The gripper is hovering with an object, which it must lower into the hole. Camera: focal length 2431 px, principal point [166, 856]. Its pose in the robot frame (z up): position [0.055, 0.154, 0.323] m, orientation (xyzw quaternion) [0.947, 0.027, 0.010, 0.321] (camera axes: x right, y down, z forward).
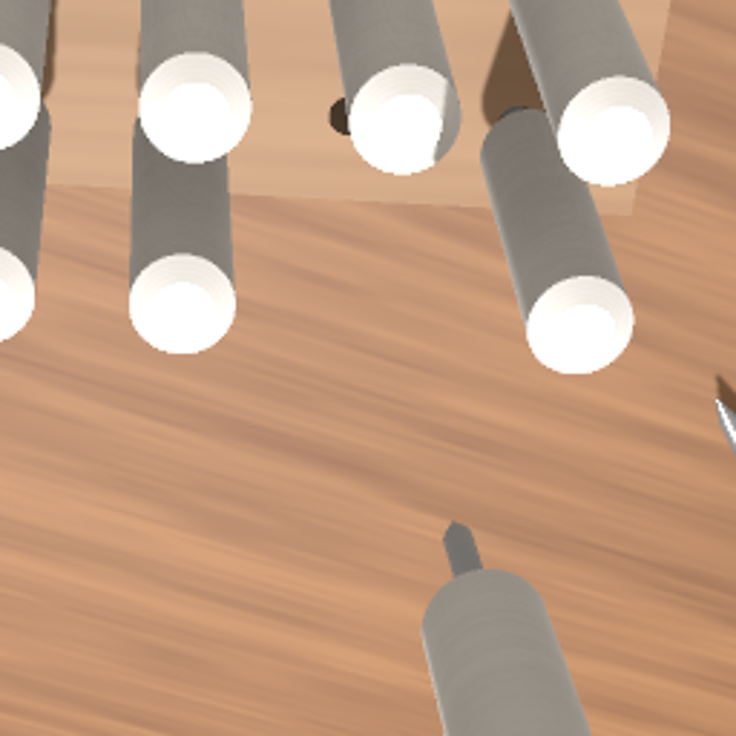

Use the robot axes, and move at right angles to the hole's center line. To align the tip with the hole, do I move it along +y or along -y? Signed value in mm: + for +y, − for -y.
7
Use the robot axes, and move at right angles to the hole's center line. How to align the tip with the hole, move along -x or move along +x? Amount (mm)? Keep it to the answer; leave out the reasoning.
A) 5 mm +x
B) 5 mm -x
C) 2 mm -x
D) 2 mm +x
B
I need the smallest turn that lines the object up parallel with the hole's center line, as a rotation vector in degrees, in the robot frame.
[10, 1, 0]
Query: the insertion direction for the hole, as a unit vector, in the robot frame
[0.00, 0.00, -1.00]
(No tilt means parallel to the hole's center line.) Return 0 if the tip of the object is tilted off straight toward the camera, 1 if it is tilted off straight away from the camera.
1
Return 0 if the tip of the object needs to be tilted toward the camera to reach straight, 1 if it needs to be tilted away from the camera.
0
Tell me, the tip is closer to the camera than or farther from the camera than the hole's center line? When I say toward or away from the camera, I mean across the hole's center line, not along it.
Farther
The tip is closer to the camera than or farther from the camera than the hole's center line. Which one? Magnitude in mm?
9 mm farther
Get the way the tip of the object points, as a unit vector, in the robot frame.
[0.01, -0.17, -0.99]
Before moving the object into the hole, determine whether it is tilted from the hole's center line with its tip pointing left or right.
Left
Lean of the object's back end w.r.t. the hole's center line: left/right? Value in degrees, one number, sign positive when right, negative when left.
2
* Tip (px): [453, 523]
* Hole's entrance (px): [348, 115]
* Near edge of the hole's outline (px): [345, 96]
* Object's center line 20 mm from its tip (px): [479, 608]
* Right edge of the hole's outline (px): [368, 111]
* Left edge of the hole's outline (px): [329, 120]
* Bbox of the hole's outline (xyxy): [328, 96, 368, 135]
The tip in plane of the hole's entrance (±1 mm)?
No
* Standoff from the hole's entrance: 78 mm
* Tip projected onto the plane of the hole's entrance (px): [388, 181]
